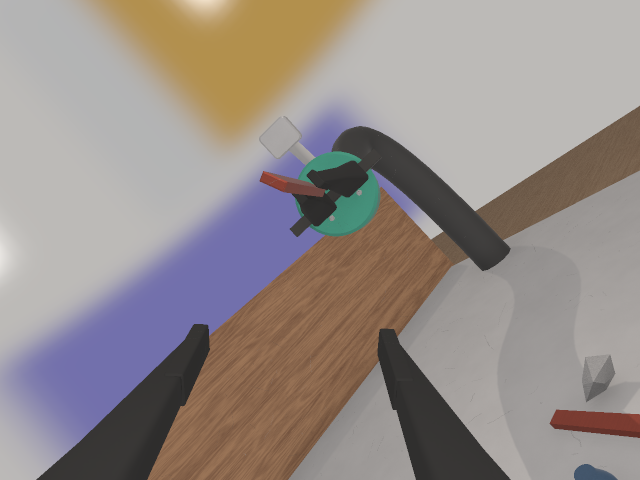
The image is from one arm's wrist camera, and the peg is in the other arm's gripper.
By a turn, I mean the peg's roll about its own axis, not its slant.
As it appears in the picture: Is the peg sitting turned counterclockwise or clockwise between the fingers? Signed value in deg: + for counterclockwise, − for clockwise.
23
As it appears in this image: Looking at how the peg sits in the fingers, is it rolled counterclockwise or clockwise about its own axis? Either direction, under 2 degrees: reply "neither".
Counterclockwise
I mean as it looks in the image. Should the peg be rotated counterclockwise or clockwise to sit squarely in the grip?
Clockwise
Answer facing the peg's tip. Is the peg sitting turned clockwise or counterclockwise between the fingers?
Counterclockwise
